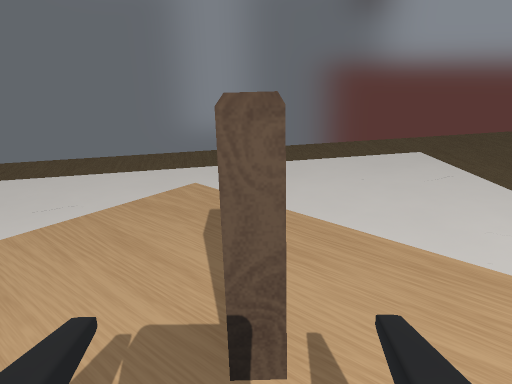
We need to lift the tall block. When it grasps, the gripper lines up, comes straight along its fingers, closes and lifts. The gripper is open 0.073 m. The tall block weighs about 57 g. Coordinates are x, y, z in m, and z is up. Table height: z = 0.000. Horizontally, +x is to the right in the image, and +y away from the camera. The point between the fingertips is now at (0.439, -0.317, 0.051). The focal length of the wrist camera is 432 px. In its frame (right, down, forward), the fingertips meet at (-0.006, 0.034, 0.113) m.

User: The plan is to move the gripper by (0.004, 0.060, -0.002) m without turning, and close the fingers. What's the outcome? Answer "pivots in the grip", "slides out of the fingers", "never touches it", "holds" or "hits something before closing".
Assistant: holds

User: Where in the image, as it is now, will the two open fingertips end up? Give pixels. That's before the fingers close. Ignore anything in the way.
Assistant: (161, 234) and (346, 231)

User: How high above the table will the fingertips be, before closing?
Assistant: 0.050 m

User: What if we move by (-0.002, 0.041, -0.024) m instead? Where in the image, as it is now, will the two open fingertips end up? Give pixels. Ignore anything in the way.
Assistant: (139, 311) and (337, 310)
